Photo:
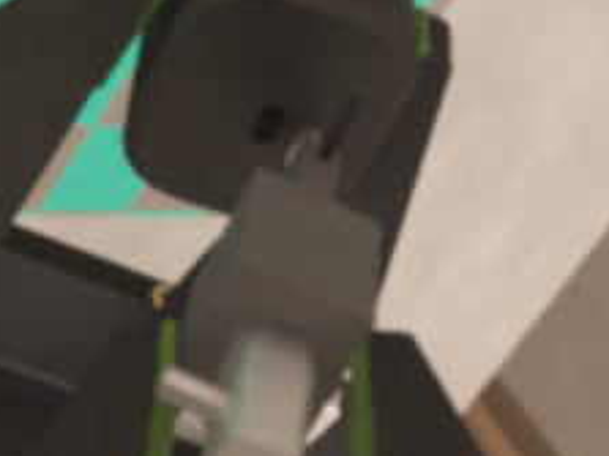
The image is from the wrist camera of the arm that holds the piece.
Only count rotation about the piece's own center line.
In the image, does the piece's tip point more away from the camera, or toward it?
away

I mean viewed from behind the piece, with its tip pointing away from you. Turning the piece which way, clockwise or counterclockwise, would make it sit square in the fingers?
counterclockwise

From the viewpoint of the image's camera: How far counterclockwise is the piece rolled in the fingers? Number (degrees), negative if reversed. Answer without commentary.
-24.8

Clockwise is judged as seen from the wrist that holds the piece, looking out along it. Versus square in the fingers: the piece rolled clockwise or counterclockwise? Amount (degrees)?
clockwise, 24.8°
